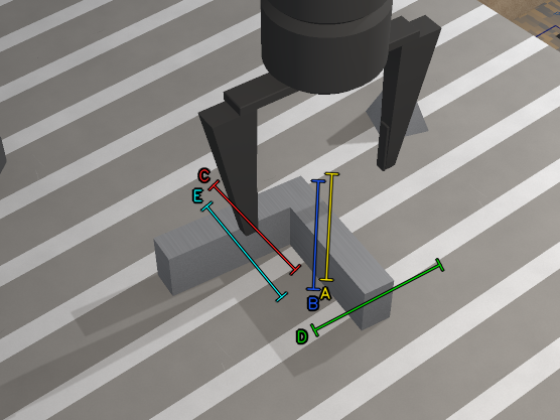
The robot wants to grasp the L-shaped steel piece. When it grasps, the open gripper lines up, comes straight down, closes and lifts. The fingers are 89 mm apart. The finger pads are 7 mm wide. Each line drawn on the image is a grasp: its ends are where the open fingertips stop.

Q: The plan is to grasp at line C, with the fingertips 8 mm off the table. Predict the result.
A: It's held firmly, and lifts cleanly.
